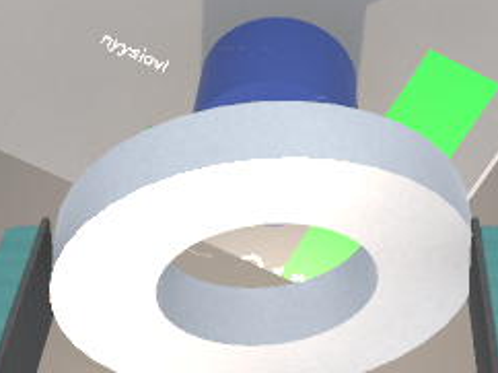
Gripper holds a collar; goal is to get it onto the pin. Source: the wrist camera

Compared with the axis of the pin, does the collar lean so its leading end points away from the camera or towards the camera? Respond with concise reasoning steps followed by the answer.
Leading end at [264, 229]
10 mm back along its center line: [268, 307]
If it were straight, that would be at [259, 290]
The difference has a component of 20.4 px away from the camera
At about 6.98 px/mm, that's 20.4 / 6.98 = 2.9 mm
Its back end leans asin(2.9 / 10) = 17° that way, so its leading end points towards the camera
Answer: Towards
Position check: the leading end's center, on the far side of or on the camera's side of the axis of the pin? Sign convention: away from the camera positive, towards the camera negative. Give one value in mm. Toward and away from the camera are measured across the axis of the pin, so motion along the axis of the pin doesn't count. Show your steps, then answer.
Leading end at [264, 229], pin at [272, 155]
Gap along the axis ≈ 15.6 mm
Pushed straight on, it lands at [272, 148]
Its miss has a component of 6.3 px towards the camera
Scale that way ≈ 6.27 px/mm
Offset = 6.3 / 6.27 = 1.0 mm
Answer: -1.0
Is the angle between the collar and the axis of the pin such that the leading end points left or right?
Left
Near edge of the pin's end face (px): [279, 82]
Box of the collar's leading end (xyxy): [55, 99, 466, 336]
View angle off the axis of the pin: 37°
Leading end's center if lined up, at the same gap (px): [264, 236]
